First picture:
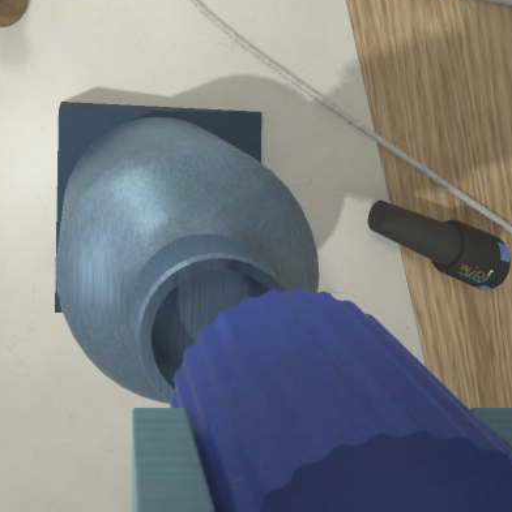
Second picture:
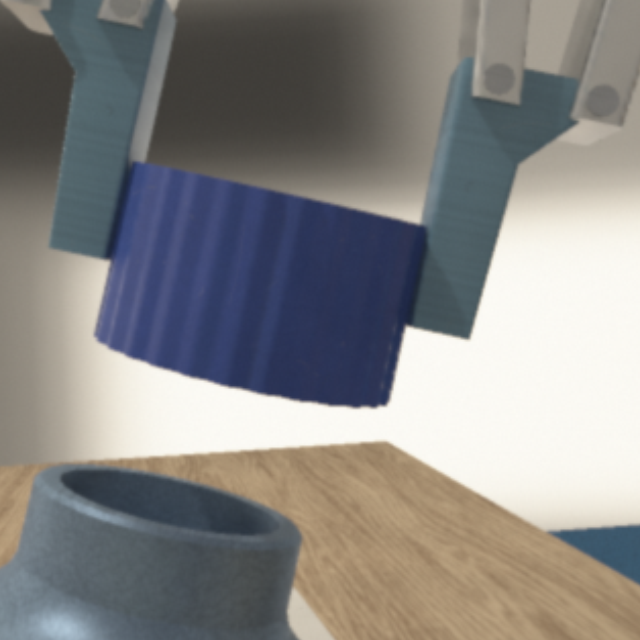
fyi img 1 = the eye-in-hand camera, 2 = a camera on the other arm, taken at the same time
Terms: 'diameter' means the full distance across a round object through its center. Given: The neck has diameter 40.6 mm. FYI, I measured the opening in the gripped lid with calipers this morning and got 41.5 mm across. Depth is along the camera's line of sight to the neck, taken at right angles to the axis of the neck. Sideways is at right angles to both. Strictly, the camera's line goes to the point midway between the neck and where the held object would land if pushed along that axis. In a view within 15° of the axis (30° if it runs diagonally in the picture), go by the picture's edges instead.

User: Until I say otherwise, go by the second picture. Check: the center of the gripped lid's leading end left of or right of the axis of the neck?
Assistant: right
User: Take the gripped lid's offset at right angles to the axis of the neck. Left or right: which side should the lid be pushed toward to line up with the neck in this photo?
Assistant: left
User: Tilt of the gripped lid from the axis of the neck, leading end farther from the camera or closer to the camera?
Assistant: farther
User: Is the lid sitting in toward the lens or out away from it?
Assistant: out
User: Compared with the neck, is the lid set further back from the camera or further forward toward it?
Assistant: Further back
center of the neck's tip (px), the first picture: x=220, y=338
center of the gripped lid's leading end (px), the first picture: x=290, y=404
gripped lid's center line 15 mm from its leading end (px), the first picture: x=342, y=496
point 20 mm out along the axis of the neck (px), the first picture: x=255, y=412
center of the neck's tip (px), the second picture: x=170, y=500
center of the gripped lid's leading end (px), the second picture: x=241, y=366
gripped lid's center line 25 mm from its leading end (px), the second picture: x=277, y=205
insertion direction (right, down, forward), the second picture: [-0.22, 0.97, -0.10]
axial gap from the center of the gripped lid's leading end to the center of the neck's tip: 21.2 mm
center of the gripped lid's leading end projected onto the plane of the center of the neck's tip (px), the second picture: x=210, y=506
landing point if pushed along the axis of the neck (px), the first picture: x=245, y=328
